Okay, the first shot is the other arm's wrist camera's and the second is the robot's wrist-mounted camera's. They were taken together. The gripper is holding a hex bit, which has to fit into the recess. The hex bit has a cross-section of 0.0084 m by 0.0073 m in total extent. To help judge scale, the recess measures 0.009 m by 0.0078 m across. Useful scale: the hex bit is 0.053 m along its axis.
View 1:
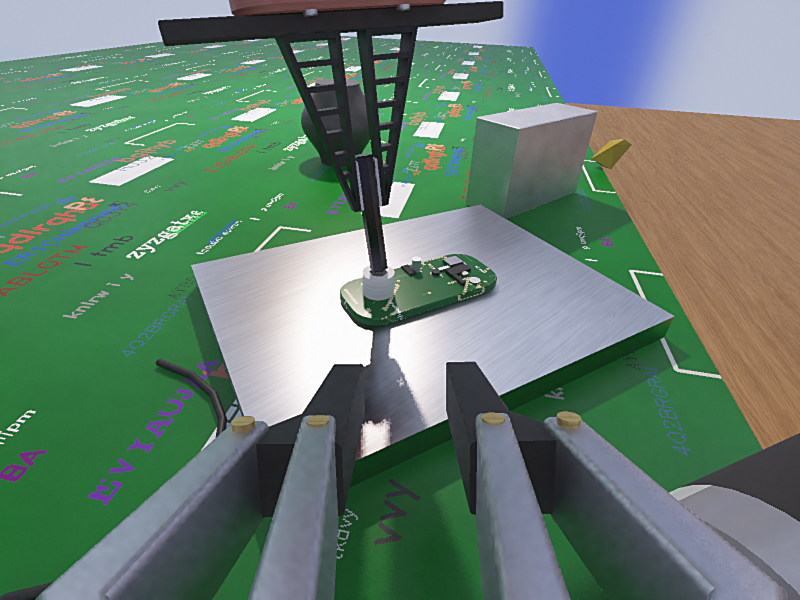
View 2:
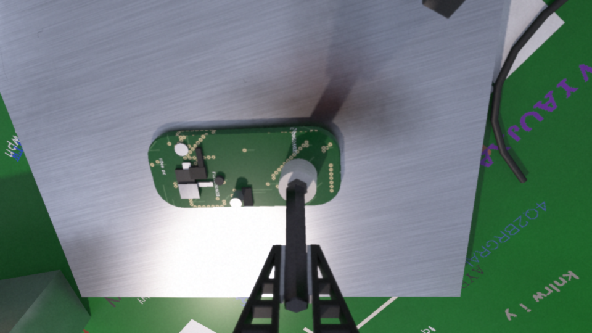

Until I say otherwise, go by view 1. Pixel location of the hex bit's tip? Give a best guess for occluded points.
(379, 269)

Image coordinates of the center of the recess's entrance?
(378, 271)

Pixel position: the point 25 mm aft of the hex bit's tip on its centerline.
(371, 218)

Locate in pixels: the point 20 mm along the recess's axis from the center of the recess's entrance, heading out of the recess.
(378, 233)

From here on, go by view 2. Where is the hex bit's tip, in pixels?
(295, 190)

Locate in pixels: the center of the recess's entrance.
(297, 188)

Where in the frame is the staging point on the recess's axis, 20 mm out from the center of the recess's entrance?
(293, 216)

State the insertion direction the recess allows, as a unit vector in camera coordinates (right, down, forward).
[0.07, -0.47, 0.88]

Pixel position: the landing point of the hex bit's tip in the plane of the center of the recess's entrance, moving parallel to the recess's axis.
(295, 189)

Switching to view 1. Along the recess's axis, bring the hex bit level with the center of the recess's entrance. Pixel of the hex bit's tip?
(379, 270)

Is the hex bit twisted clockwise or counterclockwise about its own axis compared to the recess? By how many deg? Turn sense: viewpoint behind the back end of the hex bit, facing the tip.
3.8 deg clockwise

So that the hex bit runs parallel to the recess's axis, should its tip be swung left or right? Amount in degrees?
8.1 deg left

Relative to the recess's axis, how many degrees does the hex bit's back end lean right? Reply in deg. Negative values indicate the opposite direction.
-8.1

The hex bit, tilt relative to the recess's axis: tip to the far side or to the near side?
near side
